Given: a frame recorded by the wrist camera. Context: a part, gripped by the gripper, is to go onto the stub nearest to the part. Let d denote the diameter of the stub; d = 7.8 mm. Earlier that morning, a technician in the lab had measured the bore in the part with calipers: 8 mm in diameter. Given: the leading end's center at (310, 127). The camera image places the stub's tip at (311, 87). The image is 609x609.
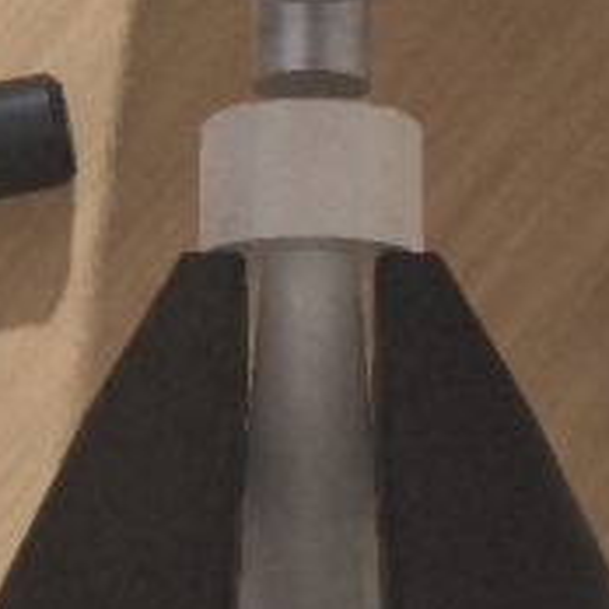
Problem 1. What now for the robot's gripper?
It's lined up and straight, so guide it straight on.
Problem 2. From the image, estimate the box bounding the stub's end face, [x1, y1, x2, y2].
[251, 70, 370, 104]
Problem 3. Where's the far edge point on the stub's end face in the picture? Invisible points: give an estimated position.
(311, 104)
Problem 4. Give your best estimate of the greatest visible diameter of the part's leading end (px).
220 px
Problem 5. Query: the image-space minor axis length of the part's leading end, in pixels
60 px
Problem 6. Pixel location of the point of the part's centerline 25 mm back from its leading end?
(309, 517)
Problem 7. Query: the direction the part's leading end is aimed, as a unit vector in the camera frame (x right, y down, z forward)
[0.01, -0.97, 0.26]
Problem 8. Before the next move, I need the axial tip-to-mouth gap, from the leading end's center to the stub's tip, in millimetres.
2.7 mm
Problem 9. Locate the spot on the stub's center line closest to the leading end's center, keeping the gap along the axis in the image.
(310, 127)
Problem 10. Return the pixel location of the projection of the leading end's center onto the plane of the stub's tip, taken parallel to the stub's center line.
(311, 87)
